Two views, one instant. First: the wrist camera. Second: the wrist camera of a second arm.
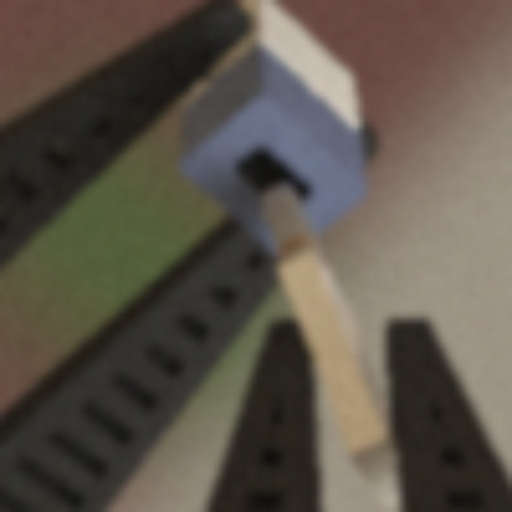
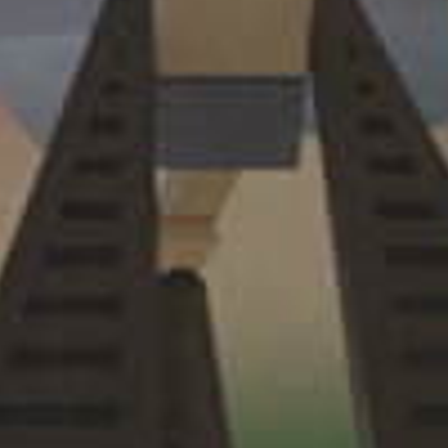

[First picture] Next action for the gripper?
Swing the gripped component's rear end 13° left and 15° towards the camera, pivoting on its tip. Roll it 18° counterclockwise, as seen from its rear end. Shift the gripped component 0.9 mm left and 1.2 mm towards the camera. Then push it straight in.
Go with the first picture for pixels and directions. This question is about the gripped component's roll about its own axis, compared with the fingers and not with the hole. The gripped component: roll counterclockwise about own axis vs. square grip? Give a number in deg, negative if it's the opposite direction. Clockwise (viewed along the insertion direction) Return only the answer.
+24
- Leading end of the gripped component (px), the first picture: (284, 209)
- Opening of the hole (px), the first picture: (274, 180)
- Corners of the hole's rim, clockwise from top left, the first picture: (233, 168), (261, 145), (313, 191), (286, 214)
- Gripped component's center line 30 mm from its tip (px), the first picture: (375, 443)
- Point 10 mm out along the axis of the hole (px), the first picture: (276, 233)
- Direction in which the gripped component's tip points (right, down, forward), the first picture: [-0.26, -0.74, 0.62]
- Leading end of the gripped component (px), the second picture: (210, 161)
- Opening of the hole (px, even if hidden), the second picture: (224, 134)
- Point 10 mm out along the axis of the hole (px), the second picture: (222, 201)
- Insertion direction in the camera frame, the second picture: [0.00, -0.83, -0.56]
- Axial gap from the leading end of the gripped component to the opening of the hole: 3.9 mm
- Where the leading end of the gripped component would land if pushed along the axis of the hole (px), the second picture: (211, 134)
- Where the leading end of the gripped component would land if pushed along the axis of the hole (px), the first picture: (283, 189)
